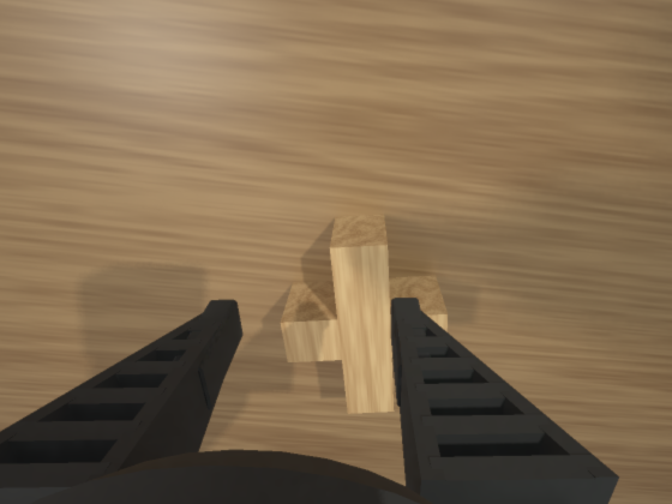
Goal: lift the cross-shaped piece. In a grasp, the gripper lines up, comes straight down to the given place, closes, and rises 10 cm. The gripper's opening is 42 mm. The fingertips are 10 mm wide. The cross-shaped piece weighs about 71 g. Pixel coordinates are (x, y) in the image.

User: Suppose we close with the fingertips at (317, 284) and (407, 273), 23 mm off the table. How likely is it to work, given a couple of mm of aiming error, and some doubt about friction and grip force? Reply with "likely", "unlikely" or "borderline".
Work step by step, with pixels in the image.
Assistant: Way in: clear.
The fingers overlap it by 10 mm from their tips.
Width at the pads: 24 mm
Once gripped, the pads press on it about 5° from head-on.
Weight: about 71 g
Center of mass: (365, 316), 27 mm horizontally from the middle of where it's gripped
The pads can hold that.
Answer: likely
